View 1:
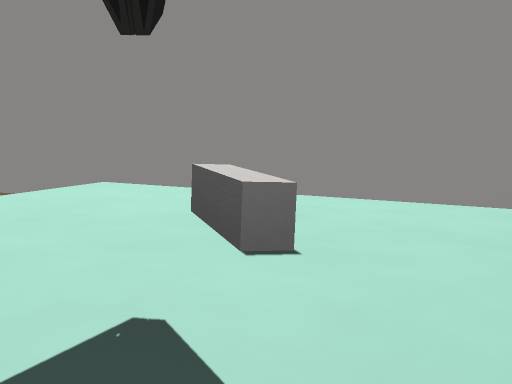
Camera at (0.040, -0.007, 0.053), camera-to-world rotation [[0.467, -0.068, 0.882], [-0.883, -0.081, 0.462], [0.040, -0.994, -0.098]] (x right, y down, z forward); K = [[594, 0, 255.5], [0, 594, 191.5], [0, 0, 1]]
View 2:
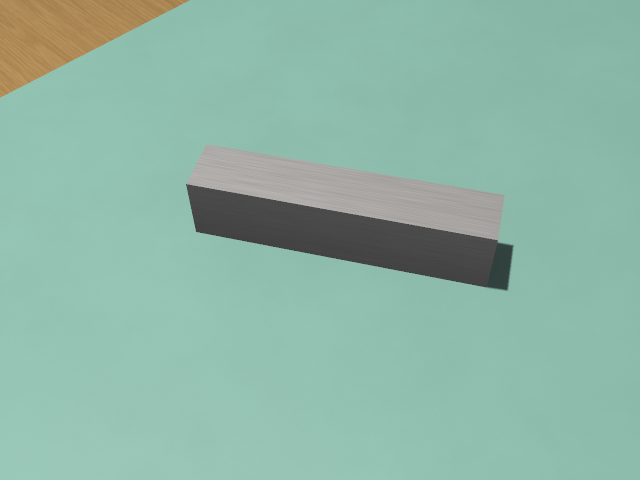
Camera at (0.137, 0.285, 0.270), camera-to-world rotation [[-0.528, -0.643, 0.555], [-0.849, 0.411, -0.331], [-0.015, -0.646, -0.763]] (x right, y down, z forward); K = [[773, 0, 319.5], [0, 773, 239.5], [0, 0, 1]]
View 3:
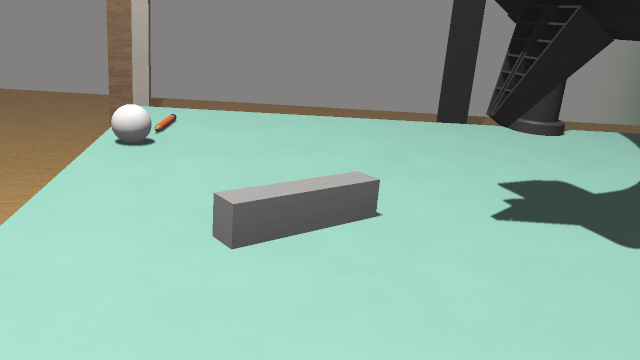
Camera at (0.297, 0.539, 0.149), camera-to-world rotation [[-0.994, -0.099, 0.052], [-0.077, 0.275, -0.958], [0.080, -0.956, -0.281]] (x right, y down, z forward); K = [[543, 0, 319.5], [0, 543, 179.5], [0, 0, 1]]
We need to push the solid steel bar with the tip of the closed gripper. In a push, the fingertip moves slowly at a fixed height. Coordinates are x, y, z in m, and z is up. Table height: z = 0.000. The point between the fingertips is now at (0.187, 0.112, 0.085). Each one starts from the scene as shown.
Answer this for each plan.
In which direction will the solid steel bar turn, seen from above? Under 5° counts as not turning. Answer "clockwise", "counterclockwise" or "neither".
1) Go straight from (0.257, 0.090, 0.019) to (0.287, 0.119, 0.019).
neither
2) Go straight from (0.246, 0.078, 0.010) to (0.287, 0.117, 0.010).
neither
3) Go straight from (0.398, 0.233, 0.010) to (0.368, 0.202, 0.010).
neither
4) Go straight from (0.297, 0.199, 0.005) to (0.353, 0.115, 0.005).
counterclockwise
